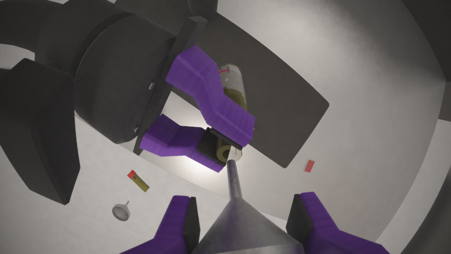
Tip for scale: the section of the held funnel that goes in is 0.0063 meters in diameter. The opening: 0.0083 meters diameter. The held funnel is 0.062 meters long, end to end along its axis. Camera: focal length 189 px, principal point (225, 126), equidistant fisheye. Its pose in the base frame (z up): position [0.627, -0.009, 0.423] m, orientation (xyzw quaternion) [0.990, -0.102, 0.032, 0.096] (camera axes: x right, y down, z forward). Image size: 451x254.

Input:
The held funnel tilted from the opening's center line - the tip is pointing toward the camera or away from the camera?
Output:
Toward

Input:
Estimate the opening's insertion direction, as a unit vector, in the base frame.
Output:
[0.17, 0.43, -0.89]

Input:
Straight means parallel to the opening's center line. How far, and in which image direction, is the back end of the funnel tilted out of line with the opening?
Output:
5° to the right

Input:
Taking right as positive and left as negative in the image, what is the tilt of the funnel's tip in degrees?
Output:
-5°

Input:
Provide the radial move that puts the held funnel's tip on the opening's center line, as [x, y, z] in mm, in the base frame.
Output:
[-1.0, -1.4, -0.8]

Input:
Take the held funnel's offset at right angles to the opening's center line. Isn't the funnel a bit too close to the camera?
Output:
Yes

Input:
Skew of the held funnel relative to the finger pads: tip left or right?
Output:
Left
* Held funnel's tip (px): (231, 162)
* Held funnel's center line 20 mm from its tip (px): (235, 194)
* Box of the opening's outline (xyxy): [222, 149, 236, 159]
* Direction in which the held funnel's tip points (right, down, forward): [-0.09, -0.66, 0.74]
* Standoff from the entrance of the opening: 7.6 mm
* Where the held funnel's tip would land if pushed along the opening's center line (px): (230, 152)
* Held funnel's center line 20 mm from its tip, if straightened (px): (231, 192)
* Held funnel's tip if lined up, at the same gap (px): (229, 164)
